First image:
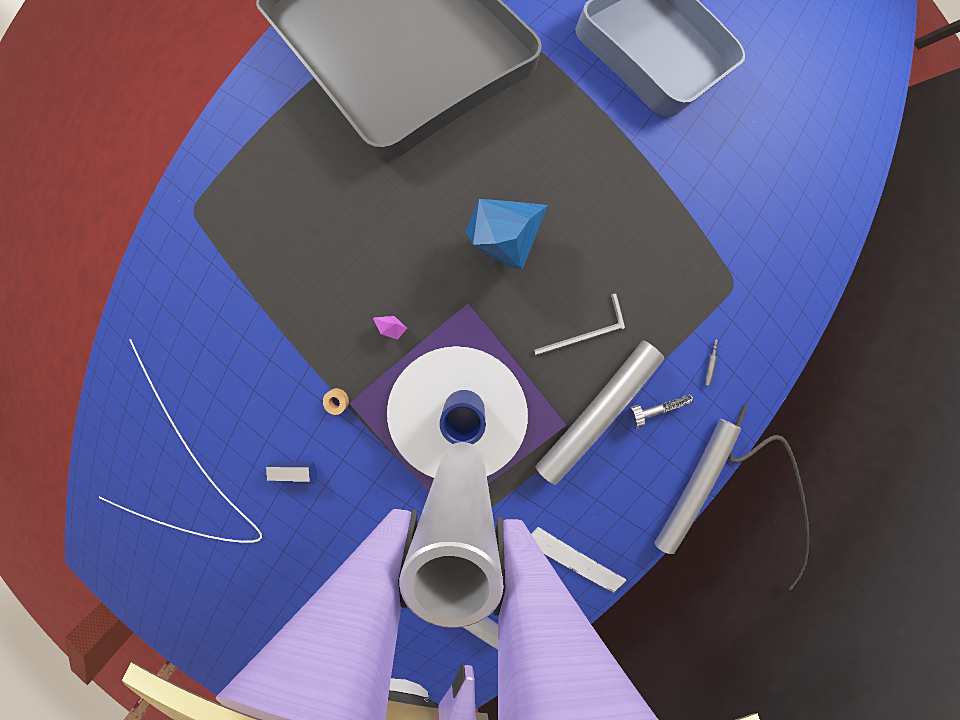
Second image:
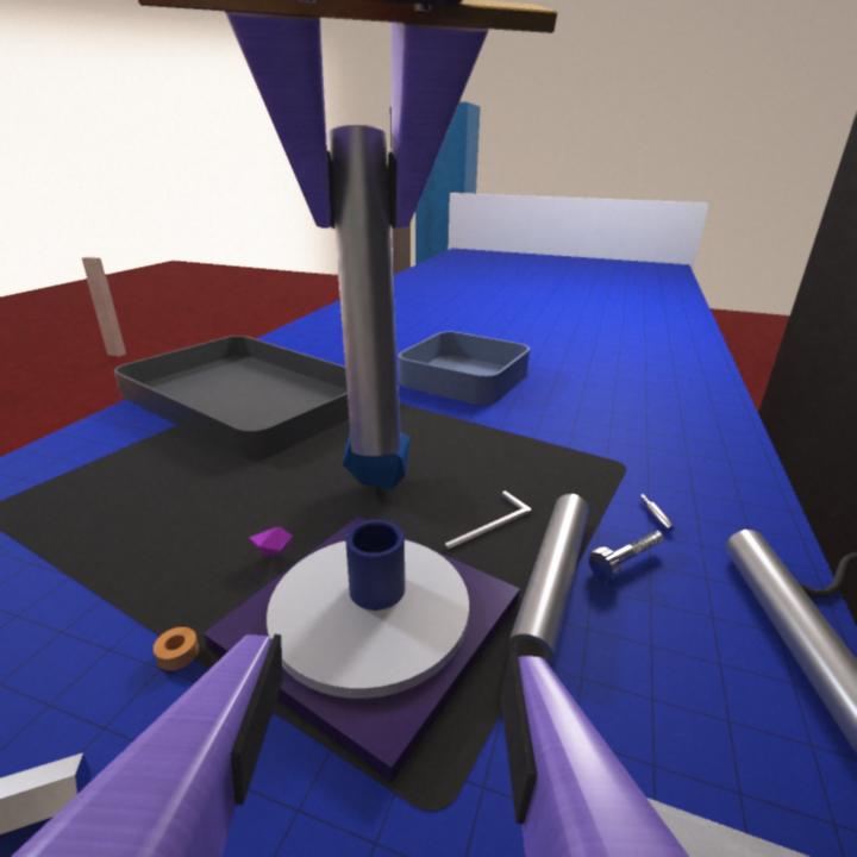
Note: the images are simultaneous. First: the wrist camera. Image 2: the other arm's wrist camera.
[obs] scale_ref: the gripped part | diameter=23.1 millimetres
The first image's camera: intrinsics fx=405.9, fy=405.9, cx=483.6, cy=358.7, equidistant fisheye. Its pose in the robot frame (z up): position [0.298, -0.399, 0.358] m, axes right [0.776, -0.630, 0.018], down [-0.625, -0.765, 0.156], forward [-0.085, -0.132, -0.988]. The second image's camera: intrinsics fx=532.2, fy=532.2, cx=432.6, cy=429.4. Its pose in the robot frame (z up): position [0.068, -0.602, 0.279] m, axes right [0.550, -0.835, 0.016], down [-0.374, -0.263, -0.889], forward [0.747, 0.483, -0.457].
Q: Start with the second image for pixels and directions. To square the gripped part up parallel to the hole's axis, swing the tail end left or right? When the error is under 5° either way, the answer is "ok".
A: ok
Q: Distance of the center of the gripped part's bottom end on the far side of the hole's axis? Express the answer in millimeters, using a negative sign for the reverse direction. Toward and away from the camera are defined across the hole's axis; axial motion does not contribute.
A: -3
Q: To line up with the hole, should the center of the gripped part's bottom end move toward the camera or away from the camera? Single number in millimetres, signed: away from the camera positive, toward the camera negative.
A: 3
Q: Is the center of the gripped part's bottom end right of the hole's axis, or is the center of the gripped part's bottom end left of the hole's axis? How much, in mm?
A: Right, 2 mm
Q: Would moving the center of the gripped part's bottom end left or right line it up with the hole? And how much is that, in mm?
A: Left, 2 mm
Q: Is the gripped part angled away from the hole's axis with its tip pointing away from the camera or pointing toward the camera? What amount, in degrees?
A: Toward, 11°
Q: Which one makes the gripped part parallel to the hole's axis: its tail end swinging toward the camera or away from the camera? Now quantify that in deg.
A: Toward, 11°
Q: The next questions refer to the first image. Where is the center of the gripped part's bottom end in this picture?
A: (462, 463)
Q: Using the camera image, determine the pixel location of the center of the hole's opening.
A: (462, 424)
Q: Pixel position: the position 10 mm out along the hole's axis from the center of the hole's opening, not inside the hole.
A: (462, 429)
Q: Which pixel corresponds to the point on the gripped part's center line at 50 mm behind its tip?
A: (460, 489)
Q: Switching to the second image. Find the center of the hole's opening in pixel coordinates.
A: (375, 537)
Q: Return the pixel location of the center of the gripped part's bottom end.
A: (376, 447)
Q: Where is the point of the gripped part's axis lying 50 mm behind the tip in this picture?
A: (369, 339)
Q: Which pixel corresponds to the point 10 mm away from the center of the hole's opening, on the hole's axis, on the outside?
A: (374, 521)
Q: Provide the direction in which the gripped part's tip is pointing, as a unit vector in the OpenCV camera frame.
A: [0.03, 0.96, 0.28]
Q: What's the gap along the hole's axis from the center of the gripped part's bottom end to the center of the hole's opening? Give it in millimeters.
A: 55 mm
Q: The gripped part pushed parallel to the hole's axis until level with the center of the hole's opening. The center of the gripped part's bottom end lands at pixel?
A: (380, 540)
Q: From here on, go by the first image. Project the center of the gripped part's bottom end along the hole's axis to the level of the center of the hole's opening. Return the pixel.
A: (465, 430)
